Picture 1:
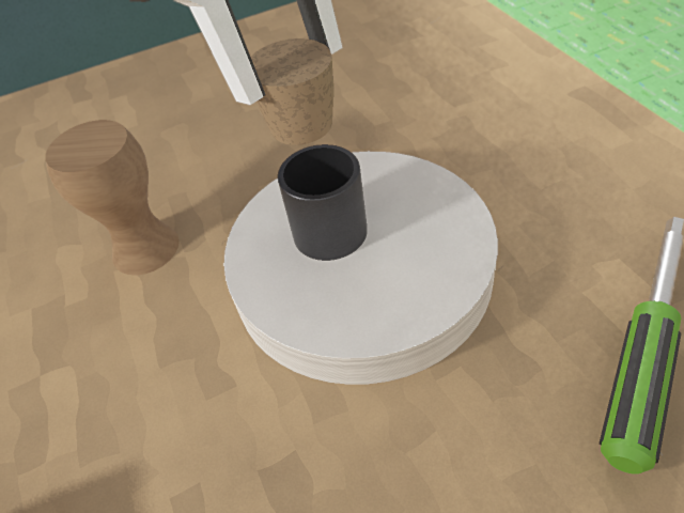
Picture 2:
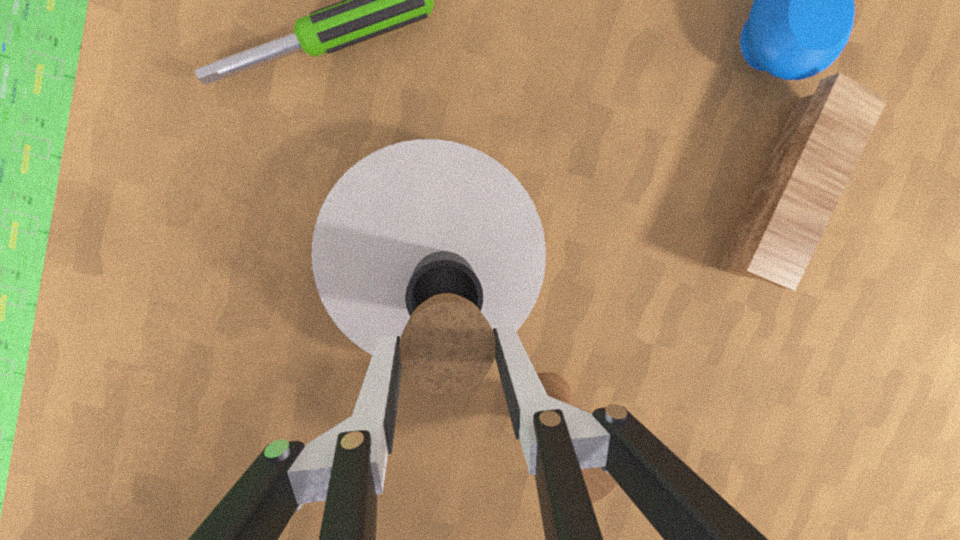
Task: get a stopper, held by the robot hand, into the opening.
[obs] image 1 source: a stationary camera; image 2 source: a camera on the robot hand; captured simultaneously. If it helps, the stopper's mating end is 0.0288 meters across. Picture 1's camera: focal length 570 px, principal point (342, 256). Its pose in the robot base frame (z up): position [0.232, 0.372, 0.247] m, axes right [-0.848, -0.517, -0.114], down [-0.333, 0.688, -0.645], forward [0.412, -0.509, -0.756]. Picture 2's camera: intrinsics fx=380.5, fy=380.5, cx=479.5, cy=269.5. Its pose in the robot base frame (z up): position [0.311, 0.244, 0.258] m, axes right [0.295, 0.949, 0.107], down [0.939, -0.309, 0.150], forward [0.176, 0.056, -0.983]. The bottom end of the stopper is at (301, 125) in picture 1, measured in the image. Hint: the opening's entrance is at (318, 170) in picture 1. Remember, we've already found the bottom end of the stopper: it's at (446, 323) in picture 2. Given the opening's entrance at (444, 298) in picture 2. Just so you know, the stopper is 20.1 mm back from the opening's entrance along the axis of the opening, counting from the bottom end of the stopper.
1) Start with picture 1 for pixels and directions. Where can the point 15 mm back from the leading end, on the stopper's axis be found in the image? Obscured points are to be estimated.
(294, 91)
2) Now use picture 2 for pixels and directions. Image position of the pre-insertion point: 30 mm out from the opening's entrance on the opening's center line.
(446, 317)
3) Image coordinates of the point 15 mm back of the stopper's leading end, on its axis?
(447, 336)
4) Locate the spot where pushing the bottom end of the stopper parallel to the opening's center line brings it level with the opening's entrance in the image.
(445, 310)
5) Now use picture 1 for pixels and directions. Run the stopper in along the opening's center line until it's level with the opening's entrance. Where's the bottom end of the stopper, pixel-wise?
(309, 165)
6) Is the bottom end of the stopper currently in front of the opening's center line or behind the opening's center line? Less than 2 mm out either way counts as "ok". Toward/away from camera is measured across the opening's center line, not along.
behind
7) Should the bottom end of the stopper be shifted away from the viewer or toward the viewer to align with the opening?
toward
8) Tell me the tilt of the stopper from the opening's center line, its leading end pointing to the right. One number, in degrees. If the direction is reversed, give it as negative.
0
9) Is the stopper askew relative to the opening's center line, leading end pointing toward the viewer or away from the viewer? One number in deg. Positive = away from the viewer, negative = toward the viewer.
0
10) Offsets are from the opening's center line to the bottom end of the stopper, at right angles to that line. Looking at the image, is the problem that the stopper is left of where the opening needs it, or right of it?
It's left of it.
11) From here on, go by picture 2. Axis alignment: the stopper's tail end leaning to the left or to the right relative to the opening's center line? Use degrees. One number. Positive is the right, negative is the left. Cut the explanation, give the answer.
0
